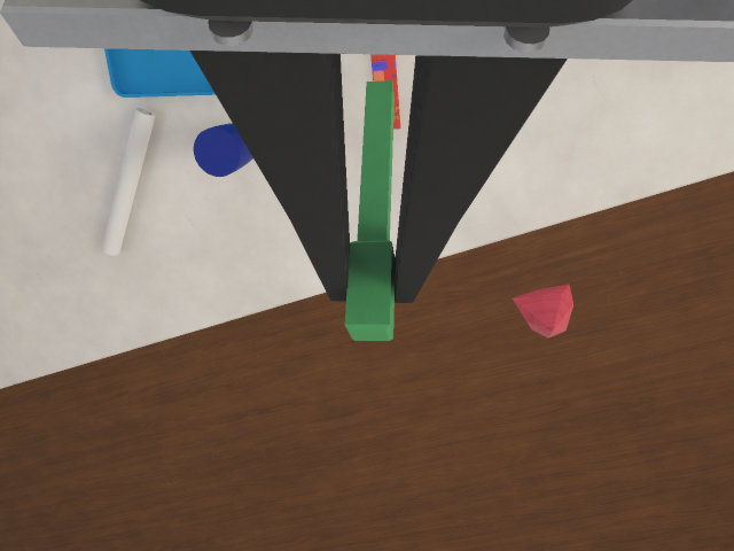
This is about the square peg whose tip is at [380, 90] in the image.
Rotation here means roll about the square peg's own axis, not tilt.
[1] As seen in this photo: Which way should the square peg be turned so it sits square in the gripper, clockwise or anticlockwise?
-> clockwise
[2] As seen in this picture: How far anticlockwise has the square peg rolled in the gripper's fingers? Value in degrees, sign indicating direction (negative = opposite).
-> +7
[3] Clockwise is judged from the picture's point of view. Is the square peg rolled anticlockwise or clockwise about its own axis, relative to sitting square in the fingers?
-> anticlockwise
